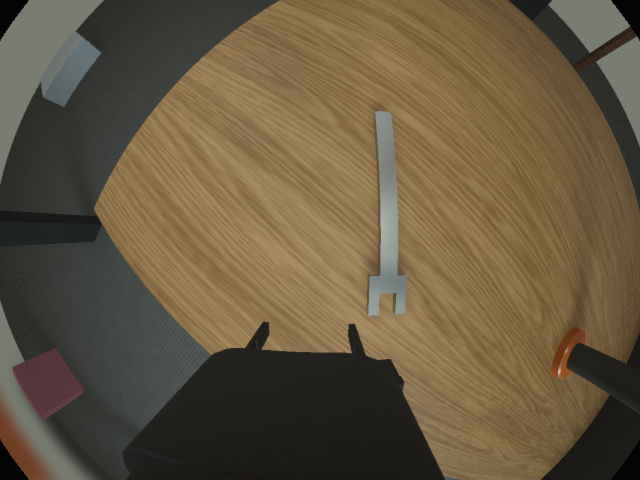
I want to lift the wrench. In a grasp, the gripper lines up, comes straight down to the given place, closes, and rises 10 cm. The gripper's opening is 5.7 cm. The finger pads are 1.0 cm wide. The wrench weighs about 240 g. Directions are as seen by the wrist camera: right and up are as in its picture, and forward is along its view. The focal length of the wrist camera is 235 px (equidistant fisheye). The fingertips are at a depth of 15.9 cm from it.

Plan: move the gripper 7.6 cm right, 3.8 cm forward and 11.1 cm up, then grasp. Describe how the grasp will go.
It's held firmly, and lifts cleanly.

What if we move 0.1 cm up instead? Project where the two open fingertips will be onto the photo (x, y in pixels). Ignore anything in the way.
[269, 326] and [348, 328]

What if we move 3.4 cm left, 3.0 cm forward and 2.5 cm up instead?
[236, 285] and [302, 288]

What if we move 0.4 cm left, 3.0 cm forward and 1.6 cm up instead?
[270, 297] and [339, 299]

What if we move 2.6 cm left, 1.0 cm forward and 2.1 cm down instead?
[242, 345] and [312, 349]

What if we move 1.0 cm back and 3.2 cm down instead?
[269, 371] and [348, 374]

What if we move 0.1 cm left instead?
[267, 328] and [346, 330]

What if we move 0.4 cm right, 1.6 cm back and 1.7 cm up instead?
[268, 313] and [357, 314]
